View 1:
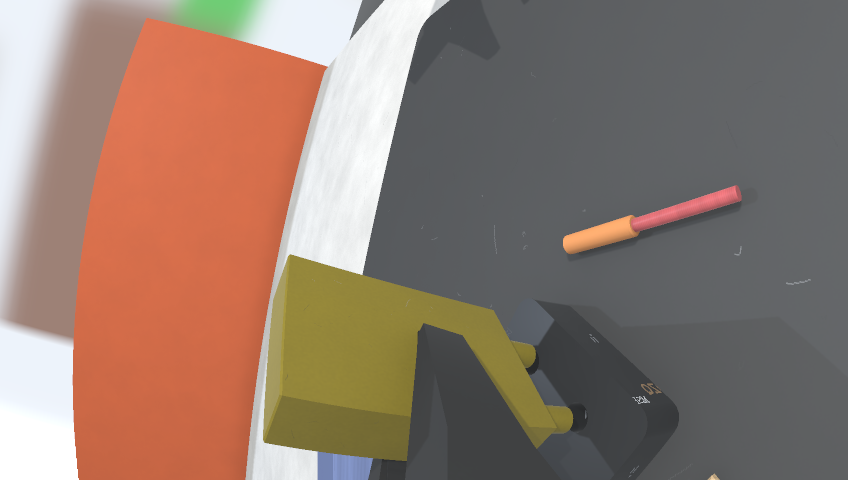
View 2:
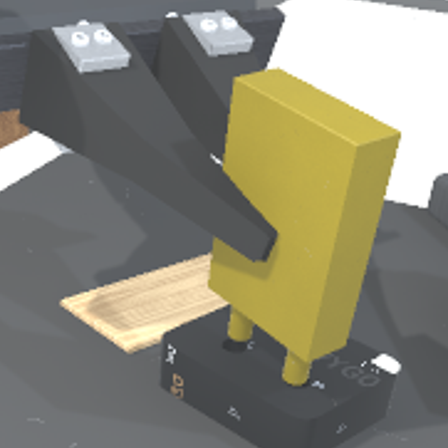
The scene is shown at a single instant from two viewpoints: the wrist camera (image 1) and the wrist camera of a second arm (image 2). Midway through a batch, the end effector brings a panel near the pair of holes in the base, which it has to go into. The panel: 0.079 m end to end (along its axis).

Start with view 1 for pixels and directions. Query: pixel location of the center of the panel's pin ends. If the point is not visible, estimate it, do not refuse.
x=545, y=386
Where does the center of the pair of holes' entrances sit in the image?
x=551, y=388
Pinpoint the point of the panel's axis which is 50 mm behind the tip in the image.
x=393, y=362
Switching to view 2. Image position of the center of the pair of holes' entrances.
x=265, y=362
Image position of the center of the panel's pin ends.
x=266, y=356
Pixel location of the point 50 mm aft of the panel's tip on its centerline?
x=294, y=209
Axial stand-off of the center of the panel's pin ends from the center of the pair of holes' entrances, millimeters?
2.5 mm
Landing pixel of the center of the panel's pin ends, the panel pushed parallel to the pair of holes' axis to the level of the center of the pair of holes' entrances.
x=265, y=363
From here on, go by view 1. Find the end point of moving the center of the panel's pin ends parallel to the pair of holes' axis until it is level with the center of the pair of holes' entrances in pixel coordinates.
x=551, y=386
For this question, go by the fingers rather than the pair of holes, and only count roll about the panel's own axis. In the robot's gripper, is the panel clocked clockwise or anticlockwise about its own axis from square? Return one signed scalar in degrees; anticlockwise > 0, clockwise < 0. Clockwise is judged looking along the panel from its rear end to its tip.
0
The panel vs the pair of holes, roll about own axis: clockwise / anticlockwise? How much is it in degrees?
Clockwise, 7°
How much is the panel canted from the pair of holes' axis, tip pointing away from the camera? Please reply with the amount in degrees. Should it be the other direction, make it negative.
-1
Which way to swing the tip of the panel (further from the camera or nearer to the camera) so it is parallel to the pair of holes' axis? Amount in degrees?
Further, 1°
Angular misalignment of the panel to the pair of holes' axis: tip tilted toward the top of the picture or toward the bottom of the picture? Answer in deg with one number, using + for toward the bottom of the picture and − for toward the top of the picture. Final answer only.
5
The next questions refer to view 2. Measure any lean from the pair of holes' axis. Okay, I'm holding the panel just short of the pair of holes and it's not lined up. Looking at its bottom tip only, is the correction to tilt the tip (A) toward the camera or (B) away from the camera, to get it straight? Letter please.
A
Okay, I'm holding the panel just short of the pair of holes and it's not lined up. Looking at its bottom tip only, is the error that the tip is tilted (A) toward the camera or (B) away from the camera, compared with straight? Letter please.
B
